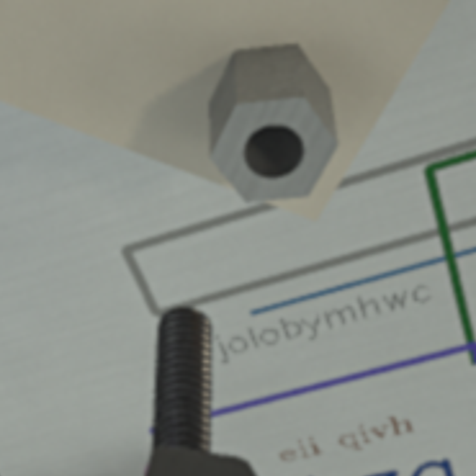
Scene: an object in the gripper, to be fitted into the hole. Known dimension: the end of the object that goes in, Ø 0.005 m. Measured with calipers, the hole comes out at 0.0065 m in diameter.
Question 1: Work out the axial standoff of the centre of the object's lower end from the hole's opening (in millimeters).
30.2 mm
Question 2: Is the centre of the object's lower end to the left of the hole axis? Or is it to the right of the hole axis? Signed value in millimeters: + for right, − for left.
-9.3
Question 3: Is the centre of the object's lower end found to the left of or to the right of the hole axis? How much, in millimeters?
left, 9.3 mm
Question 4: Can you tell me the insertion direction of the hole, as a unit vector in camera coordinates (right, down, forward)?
[0.01, -0.74, 0.67]
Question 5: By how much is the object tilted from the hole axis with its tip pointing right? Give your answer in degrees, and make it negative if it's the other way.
+1
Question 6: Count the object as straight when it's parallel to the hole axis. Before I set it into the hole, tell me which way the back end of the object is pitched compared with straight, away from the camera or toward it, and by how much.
Away from the camera by 3°
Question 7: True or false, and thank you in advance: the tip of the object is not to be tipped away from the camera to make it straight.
False
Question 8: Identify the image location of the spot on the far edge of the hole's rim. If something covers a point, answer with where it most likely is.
[274, 178]
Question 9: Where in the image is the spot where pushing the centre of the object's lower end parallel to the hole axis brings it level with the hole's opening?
[186, 144]
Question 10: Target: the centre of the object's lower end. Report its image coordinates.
[184, 325]
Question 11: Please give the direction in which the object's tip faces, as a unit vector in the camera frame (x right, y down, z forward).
[0.02, -0.78, 0.63]
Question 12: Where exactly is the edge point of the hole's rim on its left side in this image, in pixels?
[243, 153]
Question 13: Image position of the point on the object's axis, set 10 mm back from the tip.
[182, 406]
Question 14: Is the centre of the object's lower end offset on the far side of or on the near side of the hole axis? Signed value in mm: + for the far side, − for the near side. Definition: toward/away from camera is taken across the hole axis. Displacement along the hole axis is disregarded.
-1.4
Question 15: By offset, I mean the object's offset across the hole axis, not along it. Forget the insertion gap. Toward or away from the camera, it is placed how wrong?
Too much toward the camera
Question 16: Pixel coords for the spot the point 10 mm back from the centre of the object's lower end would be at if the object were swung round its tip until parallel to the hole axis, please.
[183, 401]
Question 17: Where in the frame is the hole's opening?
[273, 152]
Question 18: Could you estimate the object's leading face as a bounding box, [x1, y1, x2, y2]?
[157, 304, 211, 345]
